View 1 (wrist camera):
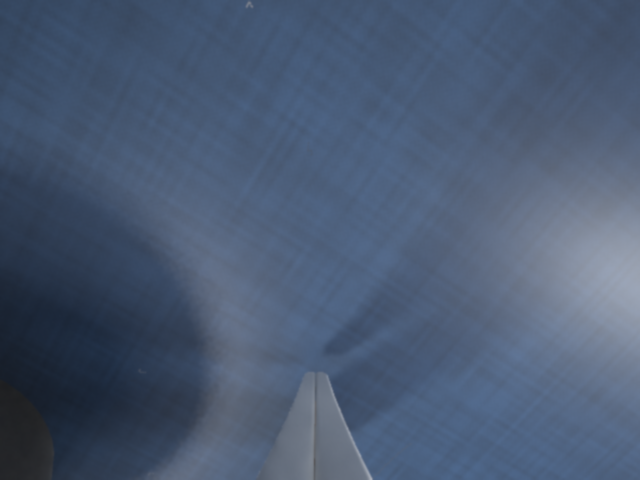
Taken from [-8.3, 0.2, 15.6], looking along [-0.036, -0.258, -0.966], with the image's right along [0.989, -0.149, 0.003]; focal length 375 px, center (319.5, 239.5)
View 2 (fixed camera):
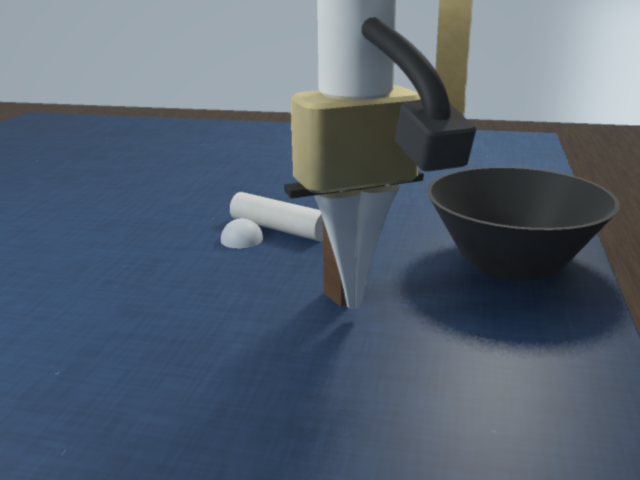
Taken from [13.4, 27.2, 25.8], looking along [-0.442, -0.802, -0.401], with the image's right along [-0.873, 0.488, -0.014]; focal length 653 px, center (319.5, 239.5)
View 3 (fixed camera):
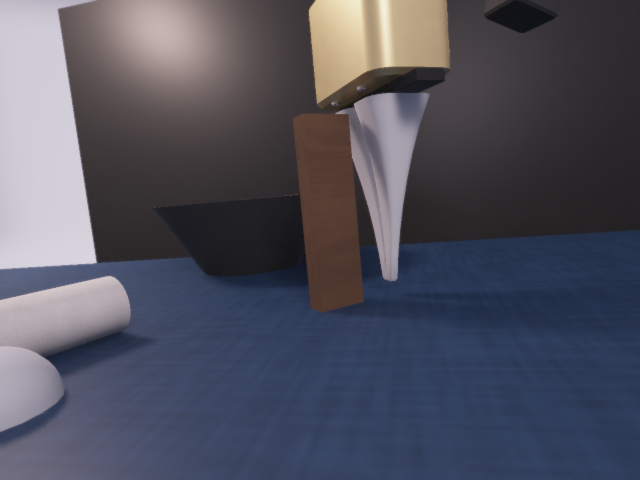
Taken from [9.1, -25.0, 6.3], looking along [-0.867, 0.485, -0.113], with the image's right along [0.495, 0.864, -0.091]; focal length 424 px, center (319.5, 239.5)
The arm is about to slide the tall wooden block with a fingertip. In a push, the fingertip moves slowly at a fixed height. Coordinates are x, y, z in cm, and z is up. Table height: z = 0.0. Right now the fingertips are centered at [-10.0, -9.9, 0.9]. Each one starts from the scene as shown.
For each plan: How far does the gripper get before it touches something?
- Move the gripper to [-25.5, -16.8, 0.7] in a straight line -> About 0.6 cm
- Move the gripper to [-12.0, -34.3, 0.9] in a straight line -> About 0.6 cm
